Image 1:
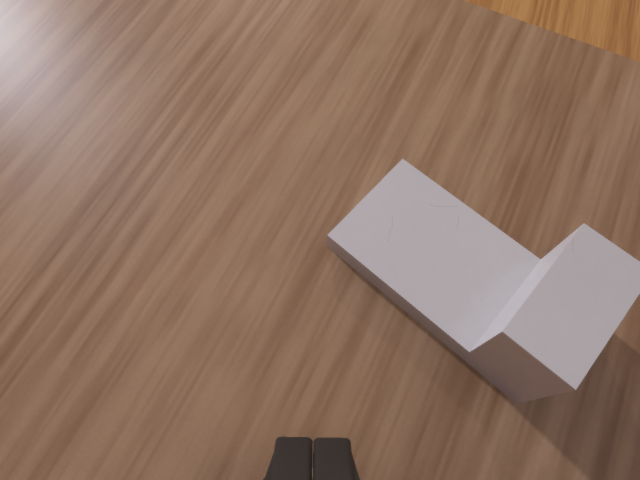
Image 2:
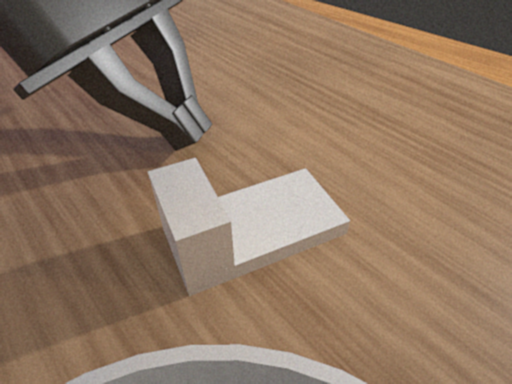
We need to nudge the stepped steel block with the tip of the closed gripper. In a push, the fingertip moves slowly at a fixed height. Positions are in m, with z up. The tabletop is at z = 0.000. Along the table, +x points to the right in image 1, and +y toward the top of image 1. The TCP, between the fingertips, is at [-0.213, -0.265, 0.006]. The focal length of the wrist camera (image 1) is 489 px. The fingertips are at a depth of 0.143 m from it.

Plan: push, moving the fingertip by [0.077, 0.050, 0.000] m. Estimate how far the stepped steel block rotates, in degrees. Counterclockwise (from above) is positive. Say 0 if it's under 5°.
48

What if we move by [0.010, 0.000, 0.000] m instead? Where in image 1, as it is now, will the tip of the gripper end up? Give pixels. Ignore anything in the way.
[347, 467]
